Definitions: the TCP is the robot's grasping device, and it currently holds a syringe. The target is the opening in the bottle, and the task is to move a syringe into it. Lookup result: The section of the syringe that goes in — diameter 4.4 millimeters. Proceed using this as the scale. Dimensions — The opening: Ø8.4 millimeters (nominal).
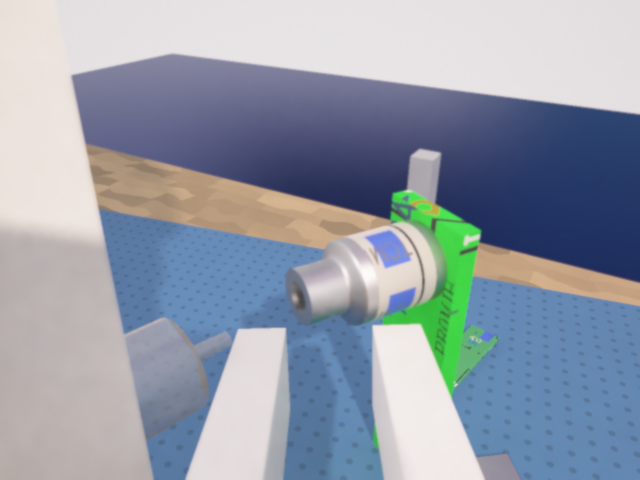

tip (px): (227, 338)
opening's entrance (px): (298, 297)
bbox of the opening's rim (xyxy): [290, 281, 305, 312]
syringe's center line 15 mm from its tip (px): (172, 367)
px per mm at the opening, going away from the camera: 1.4
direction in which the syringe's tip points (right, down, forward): [0.71, -0.31, 0.63]
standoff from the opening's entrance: 20.7 mm
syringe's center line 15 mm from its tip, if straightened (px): (165, 358)
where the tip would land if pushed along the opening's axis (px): (304, 313)

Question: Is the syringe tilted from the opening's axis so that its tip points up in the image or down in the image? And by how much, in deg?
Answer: up, 9 degrees

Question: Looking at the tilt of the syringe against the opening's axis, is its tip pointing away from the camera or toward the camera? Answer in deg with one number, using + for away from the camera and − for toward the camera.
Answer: 13

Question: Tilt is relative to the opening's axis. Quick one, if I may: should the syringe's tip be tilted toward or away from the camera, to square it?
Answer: Toward

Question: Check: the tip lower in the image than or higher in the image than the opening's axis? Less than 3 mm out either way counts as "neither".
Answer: lower

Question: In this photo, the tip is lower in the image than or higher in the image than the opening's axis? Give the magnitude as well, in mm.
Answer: lower, 4.4 mm
